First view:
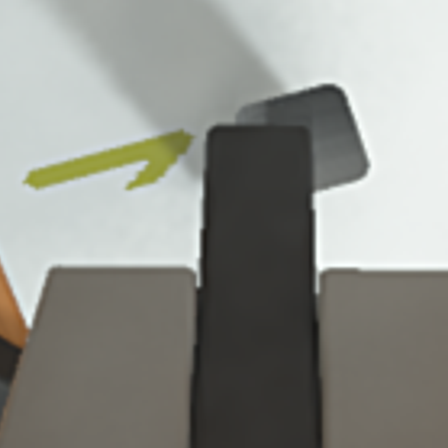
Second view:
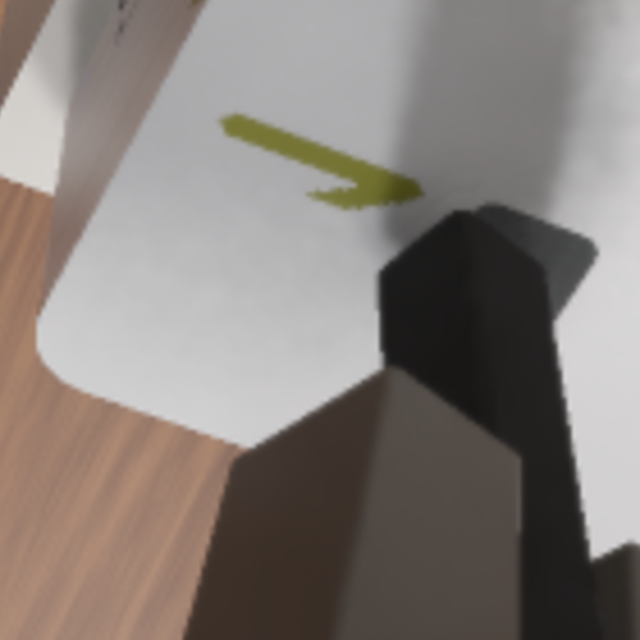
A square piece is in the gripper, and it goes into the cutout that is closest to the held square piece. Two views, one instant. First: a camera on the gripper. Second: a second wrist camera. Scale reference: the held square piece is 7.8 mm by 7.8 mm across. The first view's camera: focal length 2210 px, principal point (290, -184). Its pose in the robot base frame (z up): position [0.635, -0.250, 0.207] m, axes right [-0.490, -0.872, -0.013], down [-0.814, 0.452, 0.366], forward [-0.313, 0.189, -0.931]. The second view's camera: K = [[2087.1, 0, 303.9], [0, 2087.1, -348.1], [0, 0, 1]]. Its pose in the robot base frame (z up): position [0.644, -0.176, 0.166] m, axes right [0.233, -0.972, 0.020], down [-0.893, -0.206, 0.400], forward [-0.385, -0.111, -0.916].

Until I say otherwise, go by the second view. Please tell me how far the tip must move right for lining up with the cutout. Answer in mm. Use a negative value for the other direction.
3.0
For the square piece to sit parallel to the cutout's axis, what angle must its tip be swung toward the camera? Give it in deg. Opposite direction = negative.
-2.1
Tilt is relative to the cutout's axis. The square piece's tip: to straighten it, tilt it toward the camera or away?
Away, by 2.1°.
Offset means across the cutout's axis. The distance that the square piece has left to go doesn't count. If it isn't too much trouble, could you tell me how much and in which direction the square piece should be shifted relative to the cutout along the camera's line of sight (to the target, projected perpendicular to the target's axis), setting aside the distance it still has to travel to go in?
1.6 mm away from the camera
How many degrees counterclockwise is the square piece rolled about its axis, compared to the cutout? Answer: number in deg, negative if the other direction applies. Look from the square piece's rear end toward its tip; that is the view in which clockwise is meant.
-18.4
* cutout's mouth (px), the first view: (302, 143)
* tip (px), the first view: (258, 170)
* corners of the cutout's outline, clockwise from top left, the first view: (229, 109), (341, 79), (374, 176), (265, 206)
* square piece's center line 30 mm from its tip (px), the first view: (255, 442)
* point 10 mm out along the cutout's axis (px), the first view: (301, 216)
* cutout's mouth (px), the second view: (511, 272)
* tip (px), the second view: (461, 275)
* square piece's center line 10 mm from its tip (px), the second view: (474, 403)
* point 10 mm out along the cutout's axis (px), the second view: (531, 392)
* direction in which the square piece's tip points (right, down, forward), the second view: [-0.01, -0.44, 0.90]
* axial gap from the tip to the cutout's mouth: 1.6 mm
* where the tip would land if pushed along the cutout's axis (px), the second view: (458, 257)
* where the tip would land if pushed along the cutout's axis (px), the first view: (259, 159)
